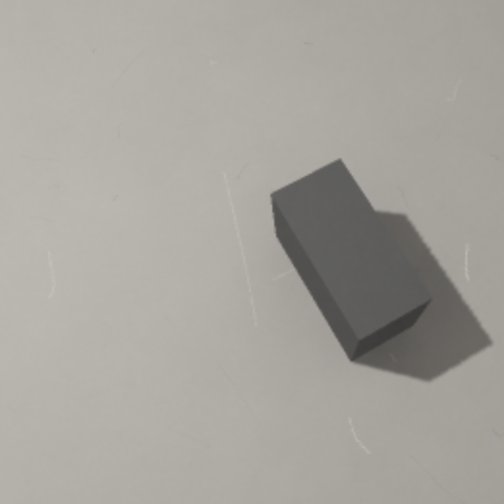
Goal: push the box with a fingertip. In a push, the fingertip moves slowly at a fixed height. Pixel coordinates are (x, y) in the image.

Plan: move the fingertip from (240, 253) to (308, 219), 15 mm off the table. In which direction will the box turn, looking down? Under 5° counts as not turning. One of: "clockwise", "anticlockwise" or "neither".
clockwise

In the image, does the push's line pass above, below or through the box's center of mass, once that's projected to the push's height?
Above it

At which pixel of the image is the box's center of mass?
(345, 263)
